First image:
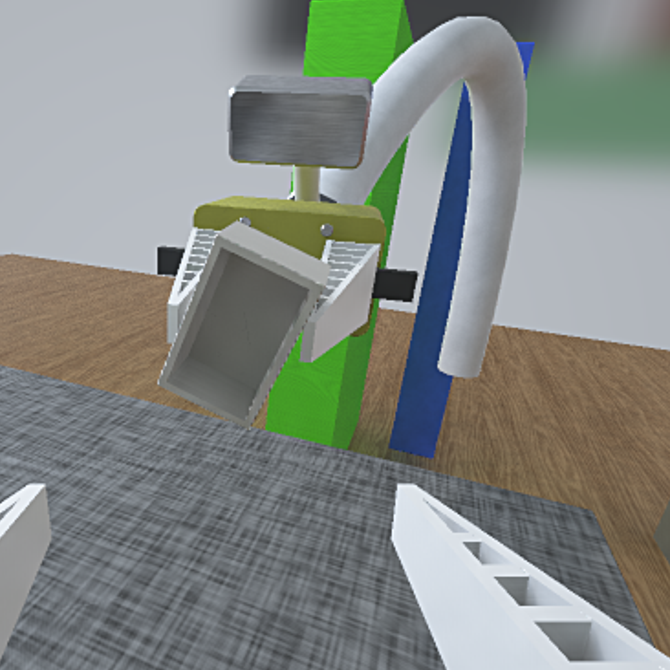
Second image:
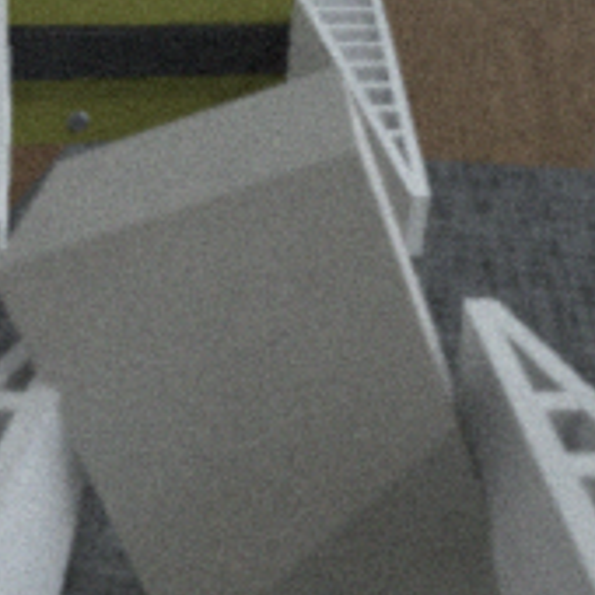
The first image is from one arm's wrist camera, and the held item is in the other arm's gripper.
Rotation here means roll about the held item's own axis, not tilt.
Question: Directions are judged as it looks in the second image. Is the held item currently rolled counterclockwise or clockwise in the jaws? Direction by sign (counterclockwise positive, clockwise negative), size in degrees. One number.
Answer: 19.8

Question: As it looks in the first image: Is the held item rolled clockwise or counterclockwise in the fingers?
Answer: clockwise

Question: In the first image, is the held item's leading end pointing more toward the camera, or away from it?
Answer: toward

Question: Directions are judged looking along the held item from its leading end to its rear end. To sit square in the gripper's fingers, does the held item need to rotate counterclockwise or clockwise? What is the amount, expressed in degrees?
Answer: counterclockwise, 19.8°
